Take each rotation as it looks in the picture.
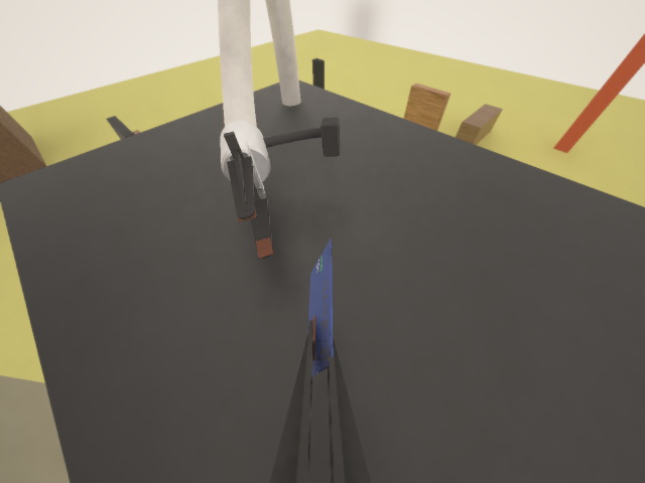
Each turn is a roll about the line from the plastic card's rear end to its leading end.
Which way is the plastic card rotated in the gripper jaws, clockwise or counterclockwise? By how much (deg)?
Clockwise, 17 degrees
